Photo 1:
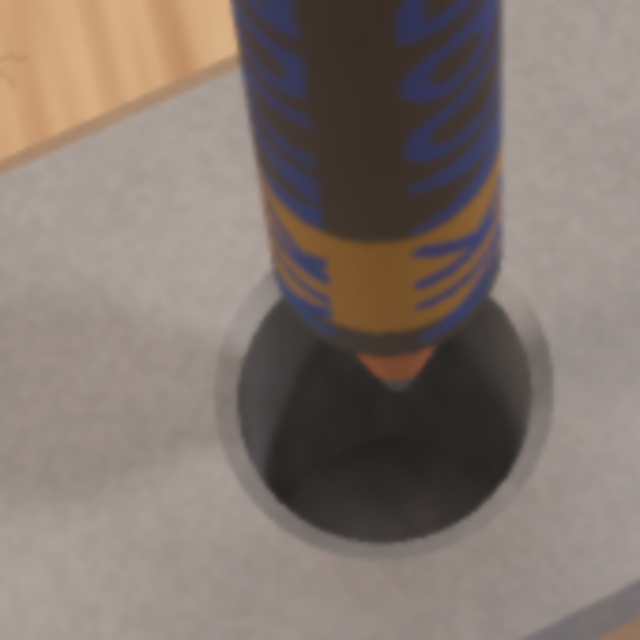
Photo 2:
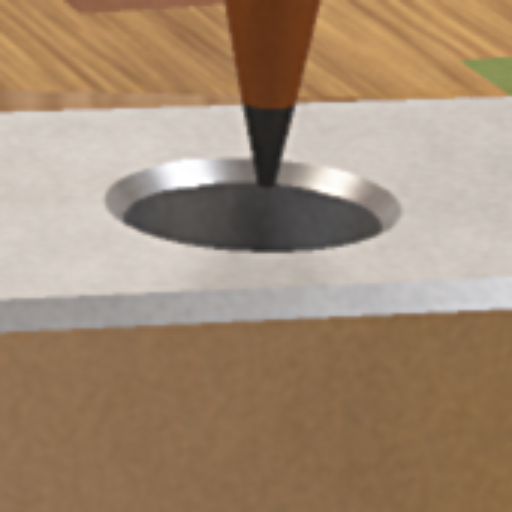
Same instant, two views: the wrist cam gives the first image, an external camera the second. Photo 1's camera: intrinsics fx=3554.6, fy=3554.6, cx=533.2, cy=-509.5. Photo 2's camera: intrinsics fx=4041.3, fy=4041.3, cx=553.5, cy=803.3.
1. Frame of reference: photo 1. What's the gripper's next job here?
It's lined up and straight, so guide it straight in.

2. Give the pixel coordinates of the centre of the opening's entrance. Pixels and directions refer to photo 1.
[384, 388]

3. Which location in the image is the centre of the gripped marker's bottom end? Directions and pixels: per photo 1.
[397, 381]

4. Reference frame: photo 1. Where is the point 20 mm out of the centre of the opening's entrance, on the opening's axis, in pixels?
[373, 273]

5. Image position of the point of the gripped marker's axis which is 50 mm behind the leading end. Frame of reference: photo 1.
[370, 40]

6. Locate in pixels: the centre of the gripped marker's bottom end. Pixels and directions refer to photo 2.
[266, 184]

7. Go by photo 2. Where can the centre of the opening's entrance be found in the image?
[253, 204]

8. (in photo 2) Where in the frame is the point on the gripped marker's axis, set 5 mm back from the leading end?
[268, 111]

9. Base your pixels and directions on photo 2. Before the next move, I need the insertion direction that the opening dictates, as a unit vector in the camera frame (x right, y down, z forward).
[-0.06, 0.89, 0.44]

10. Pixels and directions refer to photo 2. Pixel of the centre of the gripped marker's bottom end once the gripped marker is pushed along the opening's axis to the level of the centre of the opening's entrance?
[265, 205]

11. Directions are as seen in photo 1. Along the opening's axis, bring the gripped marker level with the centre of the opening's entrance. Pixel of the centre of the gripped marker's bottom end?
[398, 388]

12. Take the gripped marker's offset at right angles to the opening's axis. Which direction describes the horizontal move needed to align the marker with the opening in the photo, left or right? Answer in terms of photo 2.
Left

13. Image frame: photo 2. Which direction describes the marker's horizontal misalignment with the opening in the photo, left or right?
Right
